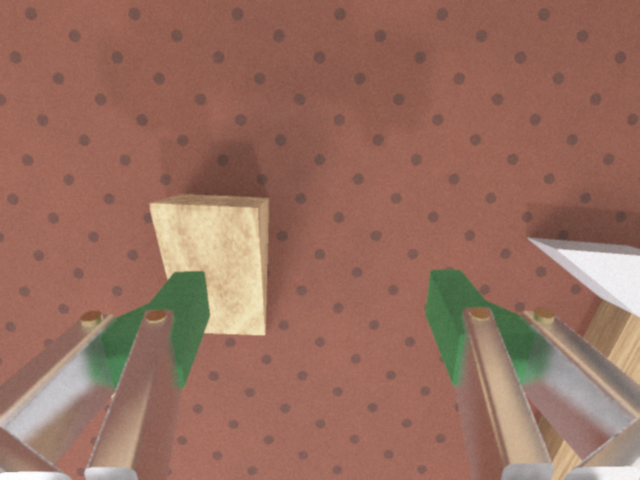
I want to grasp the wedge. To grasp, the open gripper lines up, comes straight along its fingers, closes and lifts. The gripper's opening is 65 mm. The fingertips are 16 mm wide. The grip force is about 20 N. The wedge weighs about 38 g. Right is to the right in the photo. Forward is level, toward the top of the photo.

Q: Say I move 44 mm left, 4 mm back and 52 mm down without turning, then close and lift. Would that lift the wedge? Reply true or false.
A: false

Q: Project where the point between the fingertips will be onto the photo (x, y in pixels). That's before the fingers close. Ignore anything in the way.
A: (209, 266)

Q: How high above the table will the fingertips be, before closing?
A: 33 mm

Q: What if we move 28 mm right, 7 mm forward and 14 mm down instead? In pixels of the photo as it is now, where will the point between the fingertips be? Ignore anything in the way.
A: (403, 259)

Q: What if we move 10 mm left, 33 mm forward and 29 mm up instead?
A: (271, 188)

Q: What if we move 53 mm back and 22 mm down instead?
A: (317, 415)

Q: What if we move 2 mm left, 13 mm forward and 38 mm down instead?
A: (310, 229)

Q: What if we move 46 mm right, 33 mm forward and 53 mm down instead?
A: (432, 174)

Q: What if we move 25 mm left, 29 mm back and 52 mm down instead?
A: (258, 323)

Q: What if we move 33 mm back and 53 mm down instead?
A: (317, 330)

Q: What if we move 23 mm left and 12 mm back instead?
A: (241, 332)
